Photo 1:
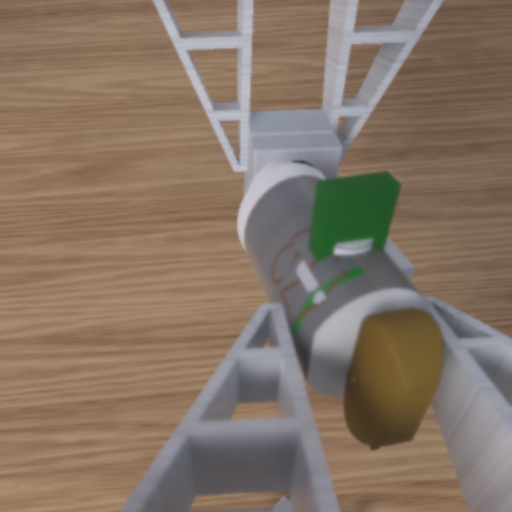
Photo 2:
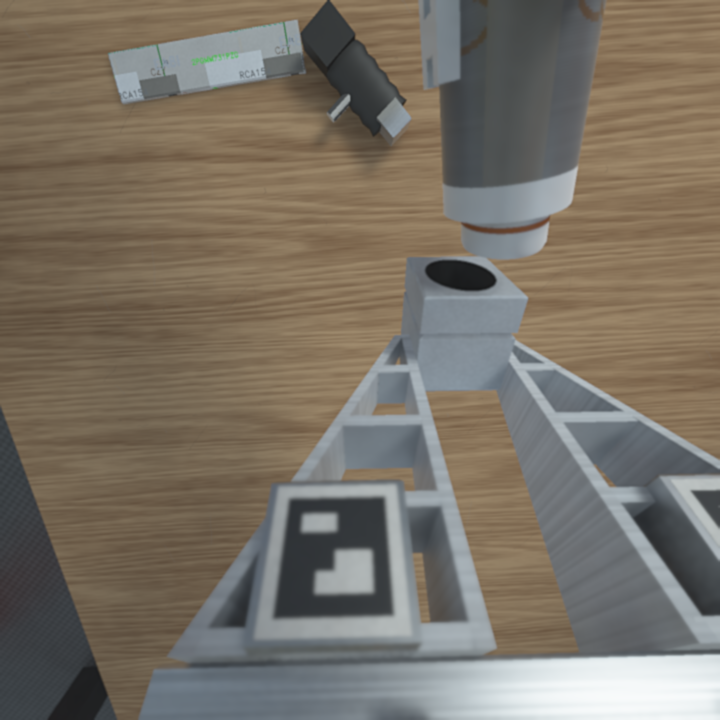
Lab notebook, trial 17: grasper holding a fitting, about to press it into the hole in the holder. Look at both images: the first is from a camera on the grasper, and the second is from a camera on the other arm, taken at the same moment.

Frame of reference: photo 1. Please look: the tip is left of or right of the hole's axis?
left

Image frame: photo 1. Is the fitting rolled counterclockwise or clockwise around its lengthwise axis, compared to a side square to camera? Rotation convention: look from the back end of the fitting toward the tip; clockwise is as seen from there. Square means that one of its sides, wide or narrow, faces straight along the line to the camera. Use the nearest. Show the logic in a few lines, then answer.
Across its tip, its midline runs from (245, 205) to (304, 197)
Square to the camera, that would run from (249, 219) to (301, 182)
So it's rolled about 32° clockwise
Final answer: clockwise

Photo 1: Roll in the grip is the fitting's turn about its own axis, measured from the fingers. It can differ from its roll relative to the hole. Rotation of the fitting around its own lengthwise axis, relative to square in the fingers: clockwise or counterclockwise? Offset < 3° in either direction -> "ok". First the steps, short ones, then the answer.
Across its tip, its midline runs from (245, 205) to (304, 197)
Square in the fingers, that would run from (245, 205) to (304, 197)
So it's rolled about 0°
Final answer: ok

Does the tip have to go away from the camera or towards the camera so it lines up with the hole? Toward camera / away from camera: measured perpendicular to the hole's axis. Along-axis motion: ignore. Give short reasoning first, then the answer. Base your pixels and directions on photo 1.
Photo 1: tip at (275, 201), hole at (293, 200)
Photo 2: tip at (500, 242), hole at (459, 273)
Let g be the gap along the axis, d the offset away from photo 1's camera, and s the offset to the right in photo 1
s ≈ -3.9 mm
In photo 1 it looks -1.2 mm out along the axis: 0.51 g + 0.86 d + 0.03 s = -1.2
In photo 2 it looks 6.5 mm out along the axis: 0.94 g + 0.26 d - 0.2 s = 6.5
Solving: g = 7.7 mm, d = -5.8 mm
Final answer: away
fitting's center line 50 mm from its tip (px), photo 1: (374, 359)
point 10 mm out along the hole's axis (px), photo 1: (299, 223)
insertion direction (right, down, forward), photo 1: [-0.03, -0.75, 0.66]
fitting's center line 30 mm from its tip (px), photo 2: (513, 29)
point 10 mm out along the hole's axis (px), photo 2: (467, 224)
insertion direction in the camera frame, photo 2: [0.00, 0.82, 0.57]
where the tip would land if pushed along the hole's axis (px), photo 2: (491, 280)
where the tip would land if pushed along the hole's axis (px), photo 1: (271, 184)

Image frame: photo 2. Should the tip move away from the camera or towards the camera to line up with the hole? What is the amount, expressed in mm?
away, 2.1 mm

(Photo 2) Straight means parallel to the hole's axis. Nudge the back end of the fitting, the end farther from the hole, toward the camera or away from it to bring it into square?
Away from it

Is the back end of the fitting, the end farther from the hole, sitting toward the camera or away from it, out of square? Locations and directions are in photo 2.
Toward the camera
